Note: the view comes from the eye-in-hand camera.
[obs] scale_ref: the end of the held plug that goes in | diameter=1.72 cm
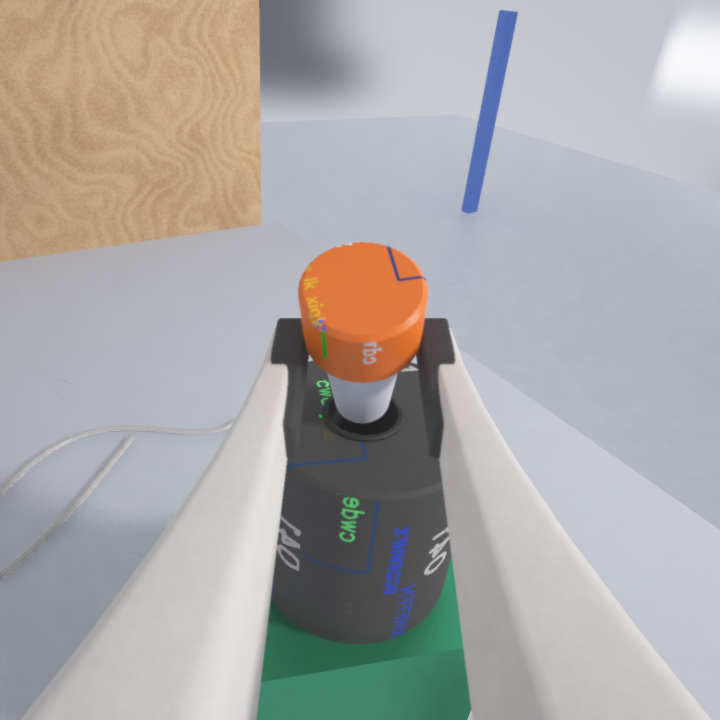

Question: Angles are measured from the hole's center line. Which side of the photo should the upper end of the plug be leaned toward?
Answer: The right.

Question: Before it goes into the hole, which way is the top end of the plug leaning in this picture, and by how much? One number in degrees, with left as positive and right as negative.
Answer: 3°

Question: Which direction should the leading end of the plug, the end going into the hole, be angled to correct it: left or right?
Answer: left

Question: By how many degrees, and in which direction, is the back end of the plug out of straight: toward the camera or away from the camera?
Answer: 24°, toward the camera

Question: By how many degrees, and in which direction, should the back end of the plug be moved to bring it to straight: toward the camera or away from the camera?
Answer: 24°, away from the camera

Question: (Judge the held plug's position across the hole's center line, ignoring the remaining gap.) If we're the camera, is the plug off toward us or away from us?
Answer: away from us

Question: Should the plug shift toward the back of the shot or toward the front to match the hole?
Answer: Toward the front

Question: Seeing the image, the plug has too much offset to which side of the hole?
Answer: The left

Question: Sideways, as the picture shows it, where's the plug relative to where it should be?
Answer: Too far left
